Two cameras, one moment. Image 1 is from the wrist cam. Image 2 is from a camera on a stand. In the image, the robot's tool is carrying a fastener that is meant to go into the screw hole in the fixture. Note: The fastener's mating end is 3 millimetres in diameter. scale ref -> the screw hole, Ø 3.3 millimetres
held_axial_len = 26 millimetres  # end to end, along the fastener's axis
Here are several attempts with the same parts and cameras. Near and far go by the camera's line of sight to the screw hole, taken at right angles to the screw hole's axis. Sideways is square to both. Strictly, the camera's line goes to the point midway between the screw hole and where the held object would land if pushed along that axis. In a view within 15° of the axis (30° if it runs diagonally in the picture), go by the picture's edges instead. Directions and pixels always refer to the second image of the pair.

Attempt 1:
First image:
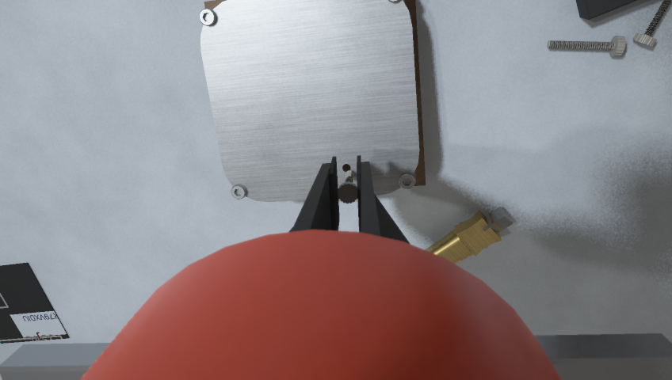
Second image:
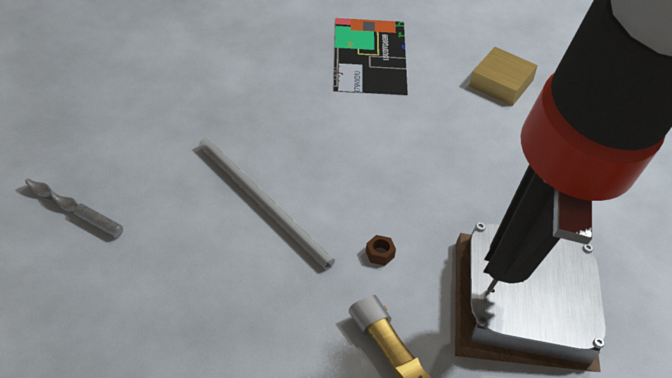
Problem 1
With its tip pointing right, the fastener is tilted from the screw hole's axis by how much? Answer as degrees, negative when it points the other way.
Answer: -2
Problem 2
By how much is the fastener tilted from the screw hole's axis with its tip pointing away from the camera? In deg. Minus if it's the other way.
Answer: 5
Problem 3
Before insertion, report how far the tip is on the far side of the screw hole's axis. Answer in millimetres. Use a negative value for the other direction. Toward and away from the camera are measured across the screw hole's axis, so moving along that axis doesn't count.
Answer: -2

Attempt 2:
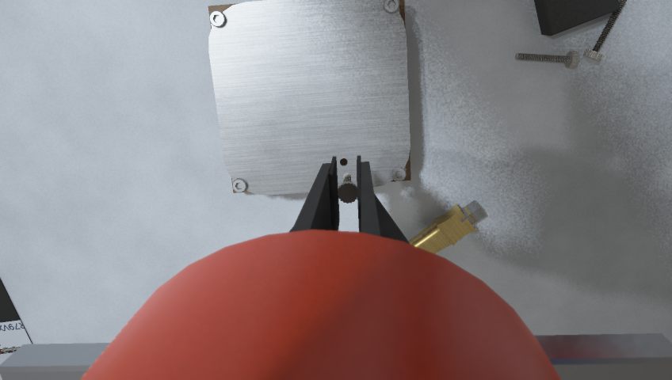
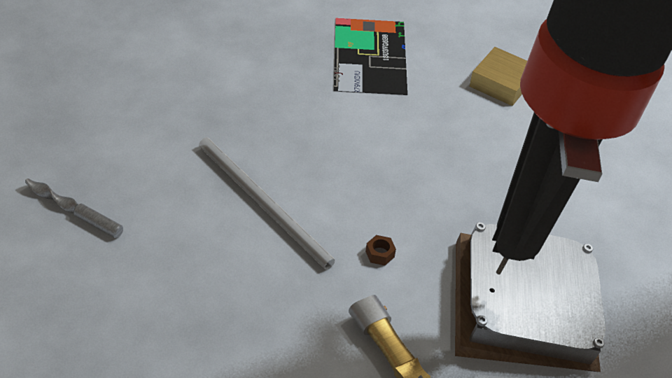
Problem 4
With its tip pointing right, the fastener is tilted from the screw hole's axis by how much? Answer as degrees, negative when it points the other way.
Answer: 0
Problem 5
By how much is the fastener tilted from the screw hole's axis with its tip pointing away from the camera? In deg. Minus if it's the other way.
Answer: 0
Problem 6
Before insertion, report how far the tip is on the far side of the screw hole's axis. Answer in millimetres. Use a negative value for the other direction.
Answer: -2

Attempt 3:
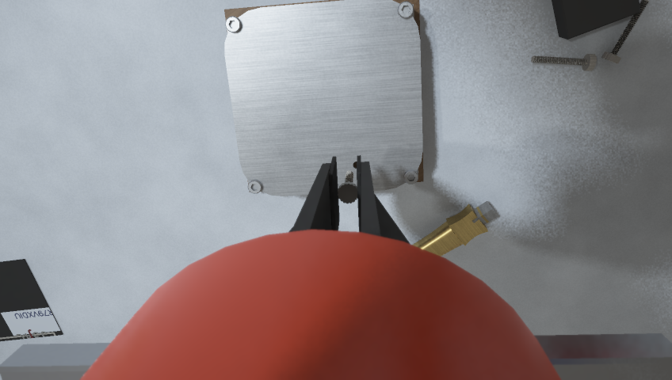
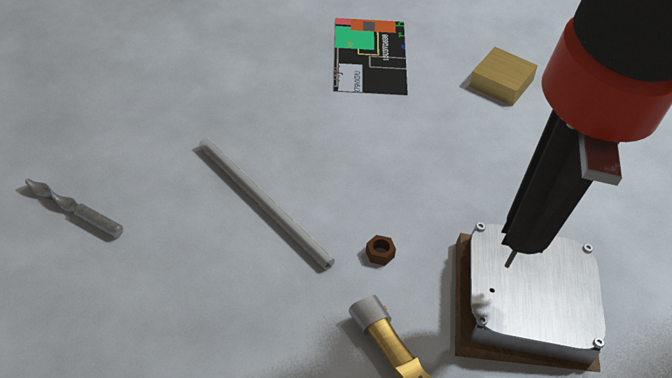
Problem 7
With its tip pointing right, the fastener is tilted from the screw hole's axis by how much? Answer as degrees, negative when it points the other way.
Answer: 0
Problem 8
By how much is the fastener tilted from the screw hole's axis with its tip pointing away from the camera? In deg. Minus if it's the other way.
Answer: 0
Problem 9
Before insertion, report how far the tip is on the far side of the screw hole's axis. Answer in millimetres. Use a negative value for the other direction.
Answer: 3

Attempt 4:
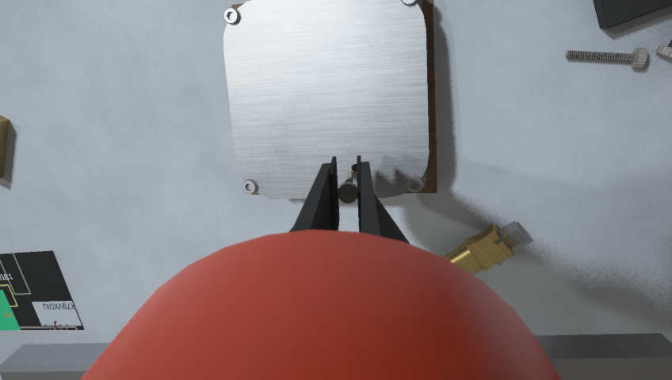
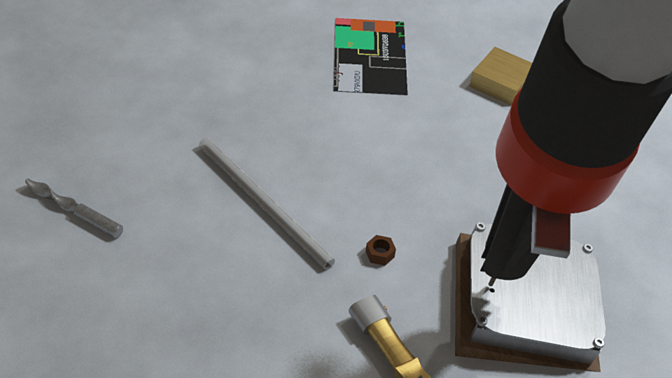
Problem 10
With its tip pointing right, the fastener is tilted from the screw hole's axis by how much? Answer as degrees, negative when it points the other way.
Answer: 0
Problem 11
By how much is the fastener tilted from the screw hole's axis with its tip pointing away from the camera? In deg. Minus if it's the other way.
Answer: 12
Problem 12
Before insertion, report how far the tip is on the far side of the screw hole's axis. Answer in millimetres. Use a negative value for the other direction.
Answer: 1

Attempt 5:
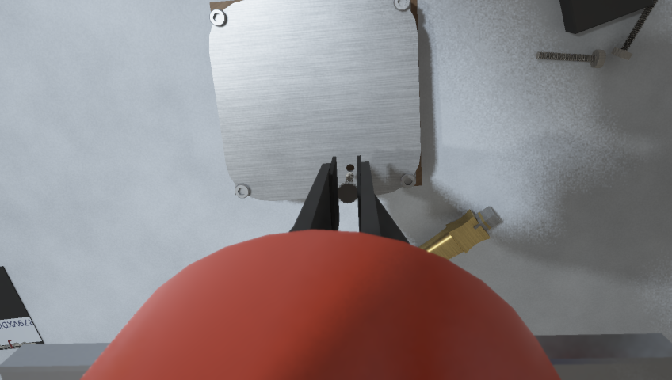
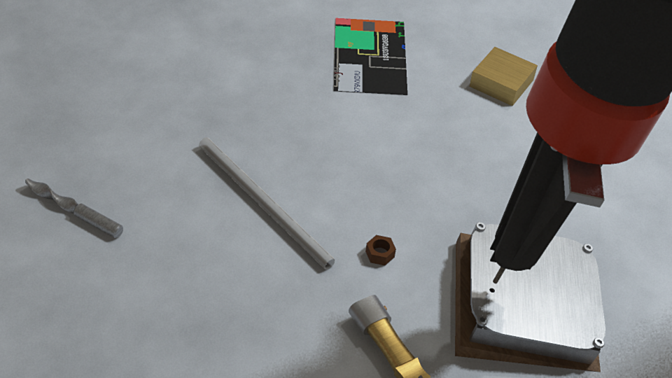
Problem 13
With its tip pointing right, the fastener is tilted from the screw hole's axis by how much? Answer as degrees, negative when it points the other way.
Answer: -1
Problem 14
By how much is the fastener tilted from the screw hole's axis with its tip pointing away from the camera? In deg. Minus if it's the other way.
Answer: -1

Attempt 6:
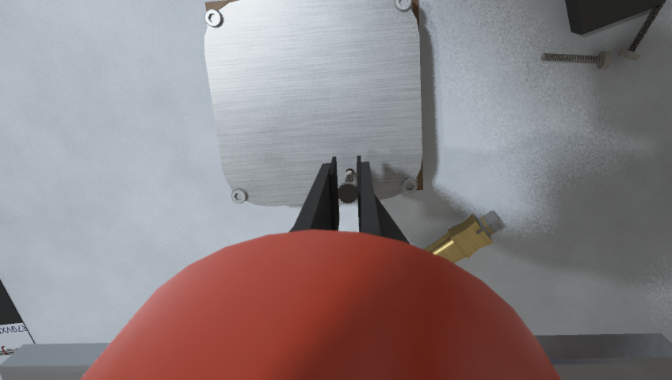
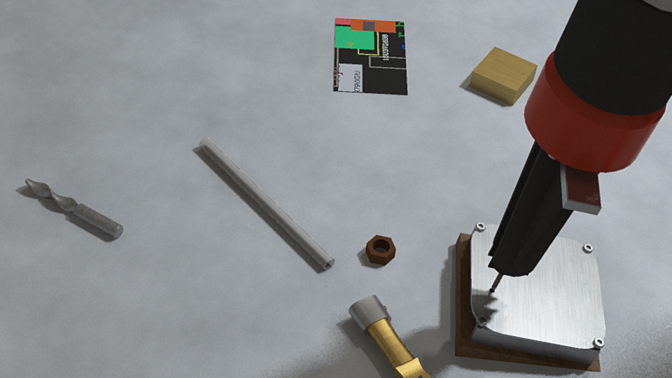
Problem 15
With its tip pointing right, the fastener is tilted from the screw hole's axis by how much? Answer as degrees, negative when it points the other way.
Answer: 0
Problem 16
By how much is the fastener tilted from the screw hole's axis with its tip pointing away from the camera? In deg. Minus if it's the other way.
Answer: 0
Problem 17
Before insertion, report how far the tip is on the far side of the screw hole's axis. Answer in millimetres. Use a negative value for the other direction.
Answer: 0
